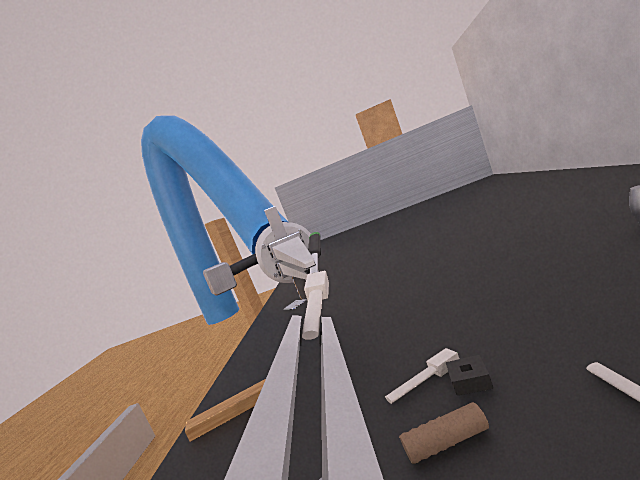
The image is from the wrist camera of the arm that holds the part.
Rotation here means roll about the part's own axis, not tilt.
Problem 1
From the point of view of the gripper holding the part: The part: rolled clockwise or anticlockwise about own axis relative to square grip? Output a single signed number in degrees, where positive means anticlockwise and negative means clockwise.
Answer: 17
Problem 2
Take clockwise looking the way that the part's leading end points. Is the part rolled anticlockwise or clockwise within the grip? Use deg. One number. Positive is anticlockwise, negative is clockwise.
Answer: 17
